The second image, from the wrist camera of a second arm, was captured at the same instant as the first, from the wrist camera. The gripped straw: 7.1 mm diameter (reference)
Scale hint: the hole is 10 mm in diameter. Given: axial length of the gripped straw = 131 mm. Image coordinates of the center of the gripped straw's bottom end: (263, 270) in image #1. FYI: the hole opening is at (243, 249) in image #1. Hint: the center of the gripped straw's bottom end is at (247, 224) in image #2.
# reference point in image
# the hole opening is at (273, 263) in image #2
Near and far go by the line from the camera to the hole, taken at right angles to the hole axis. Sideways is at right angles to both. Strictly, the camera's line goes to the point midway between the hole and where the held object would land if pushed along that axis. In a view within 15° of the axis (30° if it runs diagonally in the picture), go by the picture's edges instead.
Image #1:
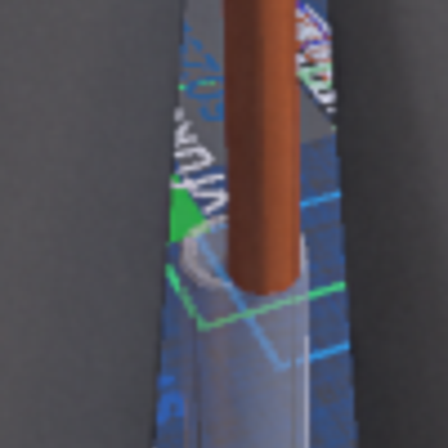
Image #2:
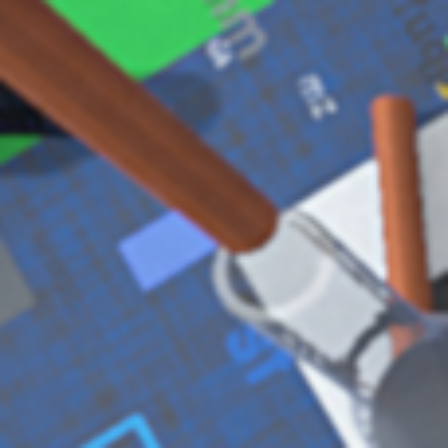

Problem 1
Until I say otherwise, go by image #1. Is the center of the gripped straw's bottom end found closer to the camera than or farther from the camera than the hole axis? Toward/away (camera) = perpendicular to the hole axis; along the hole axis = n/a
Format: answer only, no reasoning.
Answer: Closer

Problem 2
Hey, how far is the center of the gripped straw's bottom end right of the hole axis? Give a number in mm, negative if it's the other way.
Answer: 2

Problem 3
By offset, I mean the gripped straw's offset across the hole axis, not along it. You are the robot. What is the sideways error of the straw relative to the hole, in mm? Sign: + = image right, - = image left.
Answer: +2 mm
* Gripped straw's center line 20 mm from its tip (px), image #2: (154, 147)
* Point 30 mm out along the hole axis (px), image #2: (130, 147)
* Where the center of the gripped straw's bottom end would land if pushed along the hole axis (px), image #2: (251, 227)
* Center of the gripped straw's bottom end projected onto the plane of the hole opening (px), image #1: (263, 279)

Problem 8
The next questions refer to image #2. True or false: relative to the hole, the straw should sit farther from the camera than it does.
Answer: False

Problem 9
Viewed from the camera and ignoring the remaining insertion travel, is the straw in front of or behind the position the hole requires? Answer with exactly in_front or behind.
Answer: behind
